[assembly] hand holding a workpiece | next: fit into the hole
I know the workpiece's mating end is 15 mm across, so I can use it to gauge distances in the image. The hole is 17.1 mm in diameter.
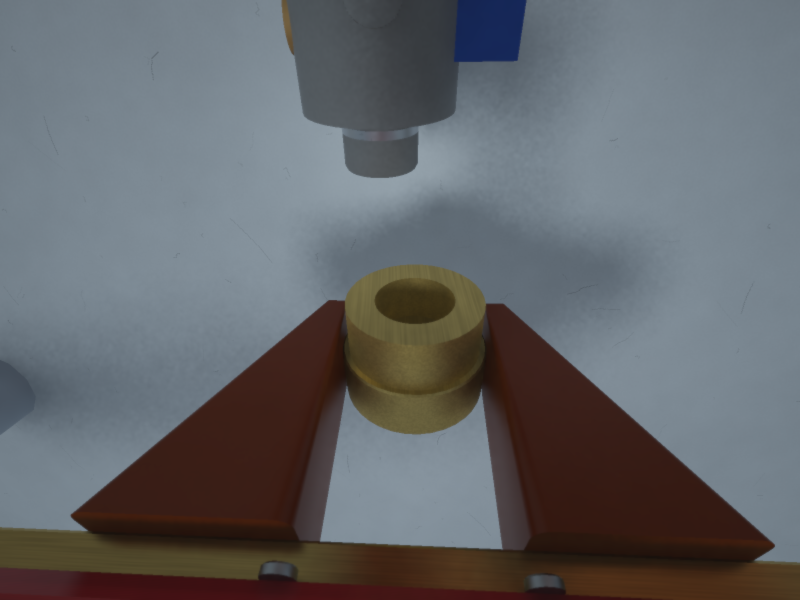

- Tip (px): (381, 165)
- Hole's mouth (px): (414, 299)
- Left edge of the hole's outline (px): (374, 299)
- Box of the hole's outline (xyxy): [374, 278, 455, 323]
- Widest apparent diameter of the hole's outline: 81 px
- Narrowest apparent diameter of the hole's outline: 46 px
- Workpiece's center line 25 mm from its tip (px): (376, 17)
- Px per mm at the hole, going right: 4.7
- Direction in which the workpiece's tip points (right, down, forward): [0.01, 0.79, 0.62]
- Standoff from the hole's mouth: 23.8 mm
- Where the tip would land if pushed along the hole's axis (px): (385, 265)

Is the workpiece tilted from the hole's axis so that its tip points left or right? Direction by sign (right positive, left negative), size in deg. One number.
0

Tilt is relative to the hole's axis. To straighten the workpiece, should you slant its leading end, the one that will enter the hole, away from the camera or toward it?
toward

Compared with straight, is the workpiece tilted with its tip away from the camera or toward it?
It's tilted with its tip away from the camera.

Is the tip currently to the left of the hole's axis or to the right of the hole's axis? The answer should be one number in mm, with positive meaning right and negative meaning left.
-6.5

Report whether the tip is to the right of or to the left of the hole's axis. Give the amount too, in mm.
Left, 6.5 mm

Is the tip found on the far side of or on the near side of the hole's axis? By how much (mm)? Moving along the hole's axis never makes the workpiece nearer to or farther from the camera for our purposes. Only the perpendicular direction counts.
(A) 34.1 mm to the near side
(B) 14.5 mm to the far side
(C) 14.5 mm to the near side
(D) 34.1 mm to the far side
B
